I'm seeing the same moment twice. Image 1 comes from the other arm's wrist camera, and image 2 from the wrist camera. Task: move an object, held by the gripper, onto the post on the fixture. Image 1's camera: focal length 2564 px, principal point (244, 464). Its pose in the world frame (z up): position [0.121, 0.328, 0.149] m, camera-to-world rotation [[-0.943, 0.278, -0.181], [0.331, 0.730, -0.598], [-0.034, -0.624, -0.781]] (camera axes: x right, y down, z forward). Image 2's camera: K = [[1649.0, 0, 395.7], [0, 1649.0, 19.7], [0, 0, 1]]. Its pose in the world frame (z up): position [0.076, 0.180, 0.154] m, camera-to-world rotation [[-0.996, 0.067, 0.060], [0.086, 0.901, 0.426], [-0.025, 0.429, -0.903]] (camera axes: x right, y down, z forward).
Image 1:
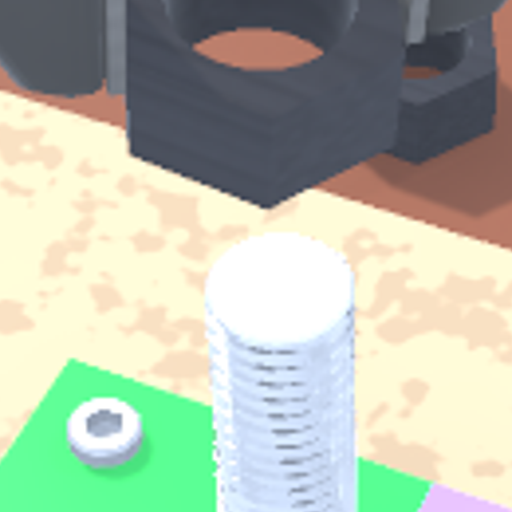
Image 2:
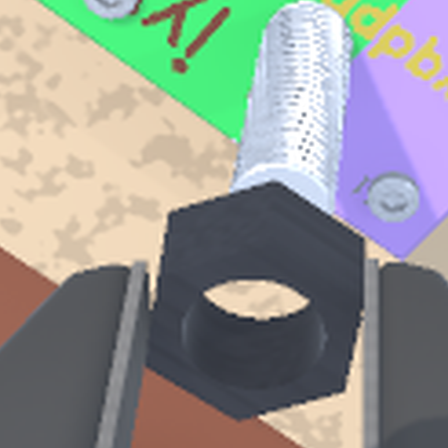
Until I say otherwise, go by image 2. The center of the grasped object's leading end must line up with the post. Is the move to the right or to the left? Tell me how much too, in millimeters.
0.7 mm right

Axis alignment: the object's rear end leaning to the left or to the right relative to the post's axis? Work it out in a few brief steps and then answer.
Leading end at (259, 266)
10 mm back along its center line: (250, 371)
If it were straight, that would be at (243, 359)
The difference has a component of 8.6 px to the right
At about 16.55 px/mm, that's 8.6 / 16.55 = 0.5 mm
Its rear end leans asin(0.5 / 10) = 3° that way, so its leading end points to the left
So: Right

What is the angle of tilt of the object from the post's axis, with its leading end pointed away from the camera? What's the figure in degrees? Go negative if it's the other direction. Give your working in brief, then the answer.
Leading end at (259, 266)
10 mm back along its center line: (250, 371)
If it were straight, that would be at (243, 359)
The difference has a component of 11.6 px further from the camera
At about 13.37 px/mm, that's 11.6 / 13.37 = 0.9 mm
Its rear end leans asin(0.9 / 10) = 5° that way, so its leading end points nearer to the camera
So: -5

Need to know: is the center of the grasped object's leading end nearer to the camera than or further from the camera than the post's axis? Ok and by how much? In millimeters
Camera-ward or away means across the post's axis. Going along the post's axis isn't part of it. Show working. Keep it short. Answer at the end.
Image 2: leading end at (259, 266), post at (279, 210)
Image 1: leading end at (256, 96), post at (279, 285)
Let g be the gap along the axis, d the offset away from image 2's camera, and s the offset to the right in image 2
s ≈ -0.7 mm
In image 2 it looks 3.8 mm out along the axis: 0.54 g + 0.84 d = 3.8
In image 1 it looks 9.2 mm out along the axis: 0.68 g - 0.73 d + 0.04 s = 9.2
Solving: g = 10.9 mm, d = -2.5 mm
So: 2.5 mm nearer
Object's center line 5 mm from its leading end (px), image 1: (259, 25)
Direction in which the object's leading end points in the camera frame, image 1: [-0.02, 0.56, 0.83]
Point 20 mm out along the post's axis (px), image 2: (250, 383)
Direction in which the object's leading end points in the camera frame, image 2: [-0.01, -0.51, 0.86]
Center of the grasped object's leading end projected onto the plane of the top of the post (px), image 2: (275, 180)
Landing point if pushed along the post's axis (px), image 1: (262, 251)
